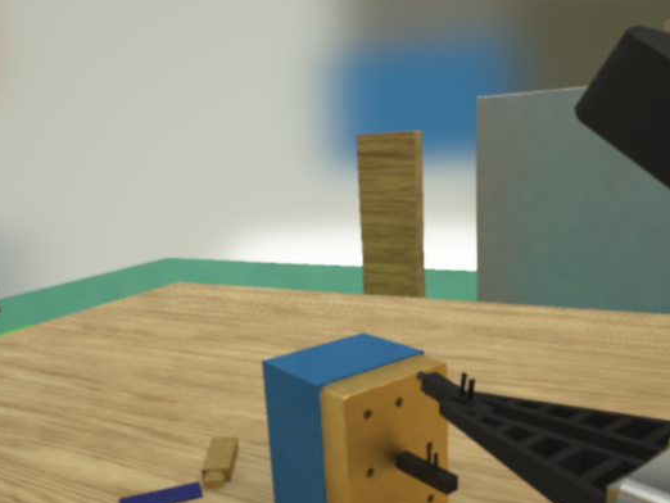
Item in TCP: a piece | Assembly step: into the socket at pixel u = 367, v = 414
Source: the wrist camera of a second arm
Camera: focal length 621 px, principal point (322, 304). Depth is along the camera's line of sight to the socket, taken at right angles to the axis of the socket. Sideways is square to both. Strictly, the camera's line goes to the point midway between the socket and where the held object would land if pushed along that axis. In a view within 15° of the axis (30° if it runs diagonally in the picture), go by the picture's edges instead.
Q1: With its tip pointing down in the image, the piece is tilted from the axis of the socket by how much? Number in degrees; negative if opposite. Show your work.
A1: Tip at (419, 375)
20 mm back along its center line: (455, 398)
If it were straight, that would be at (459, 388)
The difference has a component of 10.6 px down in the image
At about 2.76 px/mm, that's 10.6 / 2.76 = 3.8 mm
Its back end leans asin(3.8 / 20) = 11° that way, so its tip points up in the image
=> -11

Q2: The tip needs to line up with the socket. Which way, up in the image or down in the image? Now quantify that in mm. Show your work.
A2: Tip at (419, 375), socket at (367, 414)
Gap along the axis ≈ 27.2 mm
Pushed straight in, it lands at (373, 359)
Its miss has a component of 53.3 px up in the image
Scale that way ≈ 2.37 px/mm
Offset = 53.3 / 2.37 = 22.5 mm
=> 22.5 mm down

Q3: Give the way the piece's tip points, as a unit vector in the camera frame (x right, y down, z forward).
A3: [-0.52, -0.34, 0.78]

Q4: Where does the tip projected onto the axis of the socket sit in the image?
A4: (412, 434)
